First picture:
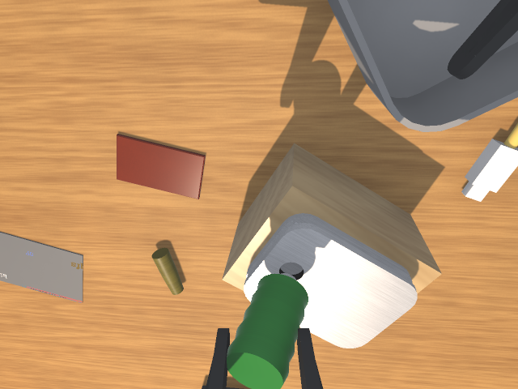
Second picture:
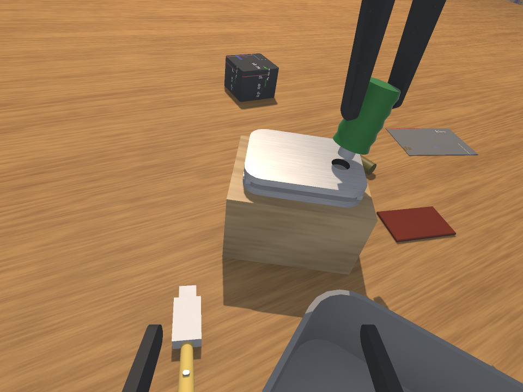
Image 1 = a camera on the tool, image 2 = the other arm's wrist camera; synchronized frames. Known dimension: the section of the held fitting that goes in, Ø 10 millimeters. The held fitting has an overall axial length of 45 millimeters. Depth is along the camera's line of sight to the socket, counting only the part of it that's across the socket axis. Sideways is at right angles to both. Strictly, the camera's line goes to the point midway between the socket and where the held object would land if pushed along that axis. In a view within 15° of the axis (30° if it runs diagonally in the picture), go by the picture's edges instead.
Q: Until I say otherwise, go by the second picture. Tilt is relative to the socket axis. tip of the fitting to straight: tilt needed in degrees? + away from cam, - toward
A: +11°
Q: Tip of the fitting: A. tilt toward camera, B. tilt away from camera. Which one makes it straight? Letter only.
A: B
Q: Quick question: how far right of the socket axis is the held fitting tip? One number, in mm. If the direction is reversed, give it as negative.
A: 0.7
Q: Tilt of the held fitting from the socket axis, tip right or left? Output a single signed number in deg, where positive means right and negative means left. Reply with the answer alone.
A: -7
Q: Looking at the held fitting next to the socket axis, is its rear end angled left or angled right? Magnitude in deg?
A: right, 7°
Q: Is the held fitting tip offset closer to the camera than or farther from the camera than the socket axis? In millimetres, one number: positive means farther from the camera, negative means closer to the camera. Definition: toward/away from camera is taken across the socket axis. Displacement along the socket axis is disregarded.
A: 1.8
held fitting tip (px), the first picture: (287, 281)
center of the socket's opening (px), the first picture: (291, 271)
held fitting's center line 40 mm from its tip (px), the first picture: (257, 361)
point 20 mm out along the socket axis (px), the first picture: (290, 305)
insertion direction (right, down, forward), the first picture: [0.11, -0.49, 0.87]
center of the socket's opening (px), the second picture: (340, 164)
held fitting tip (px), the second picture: (345, 155)
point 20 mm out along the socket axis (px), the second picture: (350, 136)
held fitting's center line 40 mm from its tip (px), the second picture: (377, 91)
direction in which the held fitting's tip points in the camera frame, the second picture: [-0.29, 0.79, 0.54]
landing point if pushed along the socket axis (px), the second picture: (342, 163)
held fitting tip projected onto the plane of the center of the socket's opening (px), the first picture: (287, 272)
